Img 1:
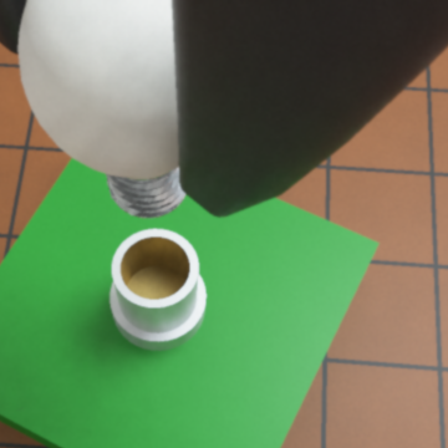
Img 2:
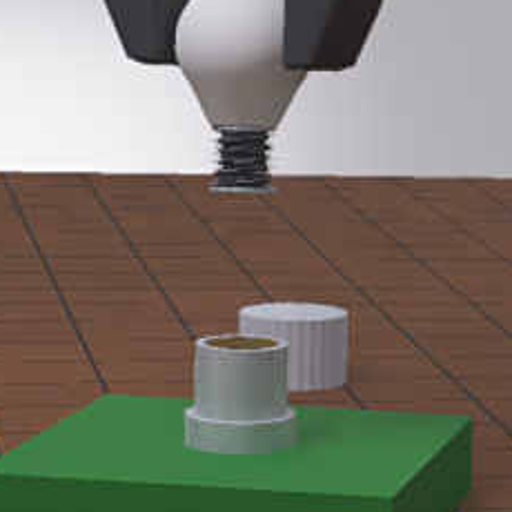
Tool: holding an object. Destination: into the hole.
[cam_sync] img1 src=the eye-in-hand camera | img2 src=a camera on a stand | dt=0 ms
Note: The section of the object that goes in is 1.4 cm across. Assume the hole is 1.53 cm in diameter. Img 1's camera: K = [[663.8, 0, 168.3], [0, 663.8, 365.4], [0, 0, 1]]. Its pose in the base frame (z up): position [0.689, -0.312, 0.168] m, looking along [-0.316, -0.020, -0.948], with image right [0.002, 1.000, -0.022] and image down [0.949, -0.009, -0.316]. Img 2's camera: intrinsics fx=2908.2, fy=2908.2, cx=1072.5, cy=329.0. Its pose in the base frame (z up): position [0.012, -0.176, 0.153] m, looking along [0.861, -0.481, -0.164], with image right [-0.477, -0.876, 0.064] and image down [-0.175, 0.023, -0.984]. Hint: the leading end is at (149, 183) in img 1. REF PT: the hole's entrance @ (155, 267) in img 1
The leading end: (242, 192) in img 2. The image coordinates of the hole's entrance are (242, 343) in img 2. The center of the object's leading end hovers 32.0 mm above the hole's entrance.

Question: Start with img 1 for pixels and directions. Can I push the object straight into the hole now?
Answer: No. Swing the object's back end 5° to the far side, pivoting on its leading end. Then guide it straight in.
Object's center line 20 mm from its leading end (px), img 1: (139, 113)
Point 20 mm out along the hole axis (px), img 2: (243, 249)
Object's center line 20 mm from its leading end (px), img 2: (244, 96)
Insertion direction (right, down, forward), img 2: [-0.06, 0.98, 0.16]
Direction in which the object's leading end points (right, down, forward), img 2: [-0.04, 1.00, 0.07]
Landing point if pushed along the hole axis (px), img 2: (240, 342)
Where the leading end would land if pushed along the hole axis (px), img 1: (156, 268)
